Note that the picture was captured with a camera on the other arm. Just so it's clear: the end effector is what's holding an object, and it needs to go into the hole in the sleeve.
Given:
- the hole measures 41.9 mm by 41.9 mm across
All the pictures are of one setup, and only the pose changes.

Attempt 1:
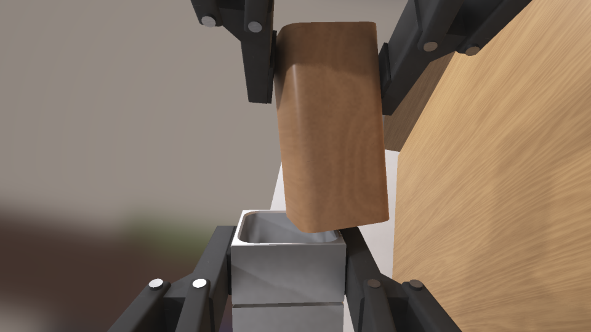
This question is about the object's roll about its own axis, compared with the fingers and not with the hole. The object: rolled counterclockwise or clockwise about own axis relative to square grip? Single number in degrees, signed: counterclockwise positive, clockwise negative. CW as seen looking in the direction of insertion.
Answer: +10
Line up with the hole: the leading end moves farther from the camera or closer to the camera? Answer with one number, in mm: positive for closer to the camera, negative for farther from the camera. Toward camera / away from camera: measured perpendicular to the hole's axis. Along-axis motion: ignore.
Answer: +2.7
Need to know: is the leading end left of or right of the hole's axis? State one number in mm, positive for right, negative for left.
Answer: +22.3
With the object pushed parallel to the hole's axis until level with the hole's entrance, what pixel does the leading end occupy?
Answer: (334, 223)

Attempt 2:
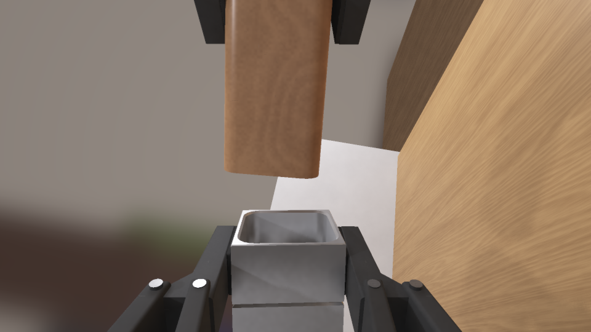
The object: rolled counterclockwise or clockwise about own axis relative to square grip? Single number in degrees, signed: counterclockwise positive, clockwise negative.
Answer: -8
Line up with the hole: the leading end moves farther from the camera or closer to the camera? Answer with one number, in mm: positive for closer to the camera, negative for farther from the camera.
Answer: +3.9
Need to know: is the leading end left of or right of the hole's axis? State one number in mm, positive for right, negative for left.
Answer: -5.5
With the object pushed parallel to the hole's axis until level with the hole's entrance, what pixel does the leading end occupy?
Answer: (275, 221)

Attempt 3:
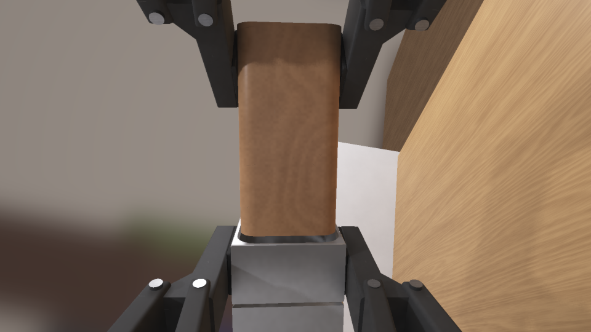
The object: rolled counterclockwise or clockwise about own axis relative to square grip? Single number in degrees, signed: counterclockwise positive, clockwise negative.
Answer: 0
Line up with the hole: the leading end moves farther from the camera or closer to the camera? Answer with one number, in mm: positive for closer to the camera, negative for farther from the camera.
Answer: 0.0
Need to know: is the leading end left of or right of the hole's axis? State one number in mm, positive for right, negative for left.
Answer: 0.0
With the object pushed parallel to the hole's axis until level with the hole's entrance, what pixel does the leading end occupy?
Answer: (287, 224)
